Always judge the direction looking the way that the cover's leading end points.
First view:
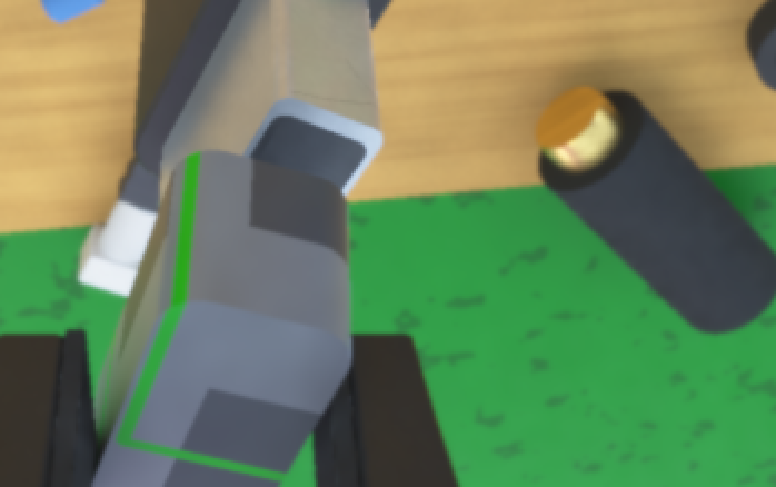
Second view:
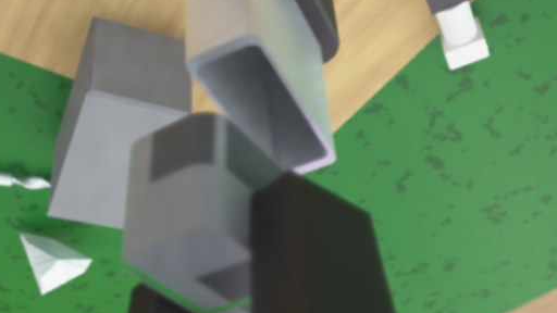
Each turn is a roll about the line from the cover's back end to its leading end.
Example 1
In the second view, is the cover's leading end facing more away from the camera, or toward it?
Away
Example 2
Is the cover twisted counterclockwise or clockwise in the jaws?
Clockwise
